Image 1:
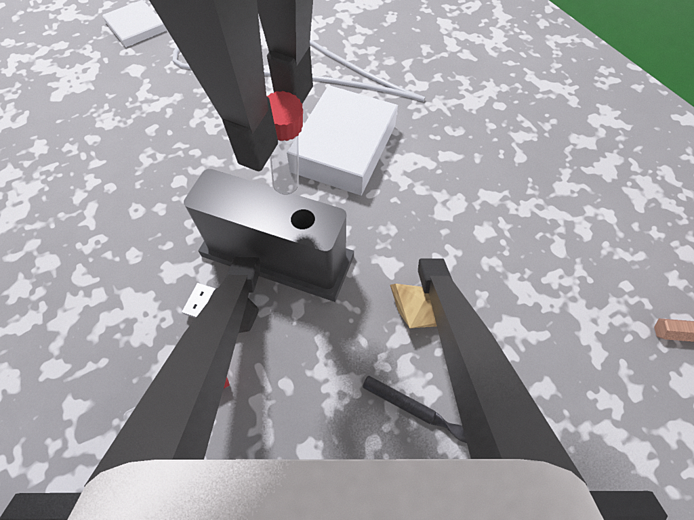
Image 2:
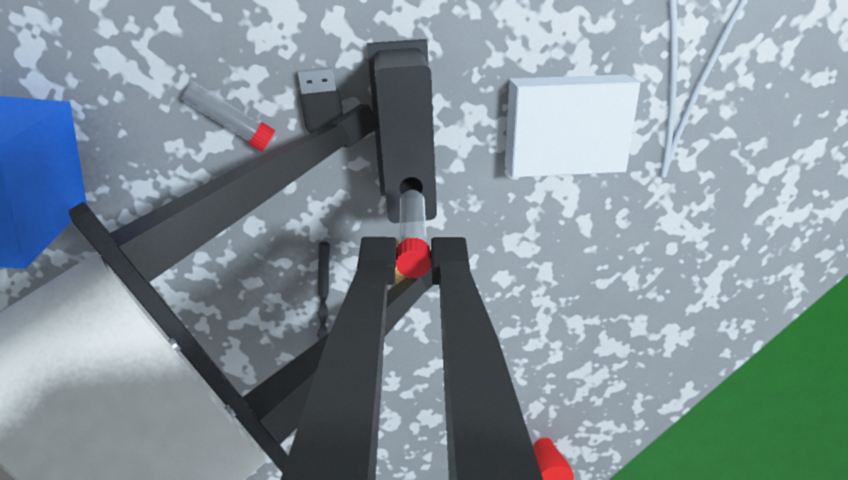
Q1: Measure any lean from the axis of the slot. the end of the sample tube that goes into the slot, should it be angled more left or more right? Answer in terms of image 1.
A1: right
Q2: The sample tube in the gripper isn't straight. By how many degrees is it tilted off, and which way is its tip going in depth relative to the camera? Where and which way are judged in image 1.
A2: 7°, tip away from the camera
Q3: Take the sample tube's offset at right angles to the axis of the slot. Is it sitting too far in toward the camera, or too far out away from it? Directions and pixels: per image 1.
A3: Too far out away from it
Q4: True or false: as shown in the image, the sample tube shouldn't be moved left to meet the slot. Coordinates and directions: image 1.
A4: True
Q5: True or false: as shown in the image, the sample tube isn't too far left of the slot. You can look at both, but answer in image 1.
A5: False
